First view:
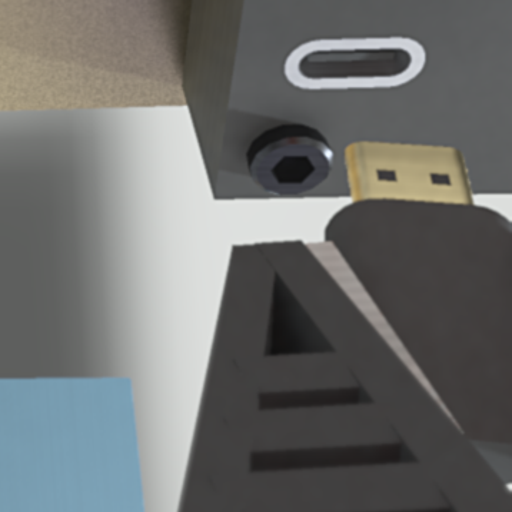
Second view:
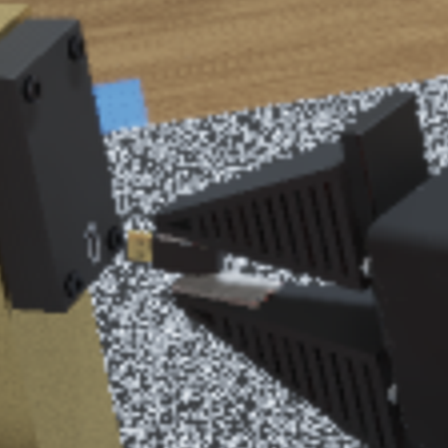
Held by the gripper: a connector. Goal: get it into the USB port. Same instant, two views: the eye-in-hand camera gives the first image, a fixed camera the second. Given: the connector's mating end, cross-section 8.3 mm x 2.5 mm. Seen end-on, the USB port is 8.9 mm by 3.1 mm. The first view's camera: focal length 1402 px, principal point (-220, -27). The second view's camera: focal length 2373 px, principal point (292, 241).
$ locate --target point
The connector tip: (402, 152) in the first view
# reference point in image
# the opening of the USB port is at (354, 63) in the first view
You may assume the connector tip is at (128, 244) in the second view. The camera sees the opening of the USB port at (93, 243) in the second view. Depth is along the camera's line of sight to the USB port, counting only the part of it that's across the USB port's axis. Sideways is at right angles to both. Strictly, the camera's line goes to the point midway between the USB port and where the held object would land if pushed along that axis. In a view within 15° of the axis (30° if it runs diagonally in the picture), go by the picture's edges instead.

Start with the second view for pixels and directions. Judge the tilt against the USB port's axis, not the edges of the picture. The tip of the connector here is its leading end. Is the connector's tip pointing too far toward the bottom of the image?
No
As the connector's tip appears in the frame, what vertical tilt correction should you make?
Tip tilted down
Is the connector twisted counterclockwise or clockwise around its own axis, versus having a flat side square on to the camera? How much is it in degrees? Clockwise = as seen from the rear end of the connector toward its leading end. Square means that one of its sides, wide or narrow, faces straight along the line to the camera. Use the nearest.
Hard to tell from this view: somewhere between 3° counterclockwise and 61° counterclockwise. I'd look again from closer, or from another side.
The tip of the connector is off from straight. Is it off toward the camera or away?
toward
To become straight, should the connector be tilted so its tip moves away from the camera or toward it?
It should be tilted so its tip moves away from the camera.
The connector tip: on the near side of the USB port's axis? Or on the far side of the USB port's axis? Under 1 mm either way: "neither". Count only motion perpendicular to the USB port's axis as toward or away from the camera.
neither
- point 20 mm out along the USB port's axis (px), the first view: (436, 250)
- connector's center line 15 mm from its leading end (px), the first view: (436, 327)
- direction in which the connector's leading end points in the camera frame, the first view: [0.16, -0.69, 0.71]
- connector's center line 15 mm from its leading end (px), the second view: (185, 251)
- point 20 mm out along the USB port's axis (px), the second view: (163, 248)
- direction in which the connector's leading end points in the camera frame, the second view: [-0.97, -0.12, 0.23]
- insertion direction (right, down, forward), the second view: [-0.92, -0.07, 0.39]
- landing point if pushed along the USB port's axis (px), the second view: (92, 241)
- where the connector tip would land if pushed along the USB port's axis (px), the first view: (362, 62)
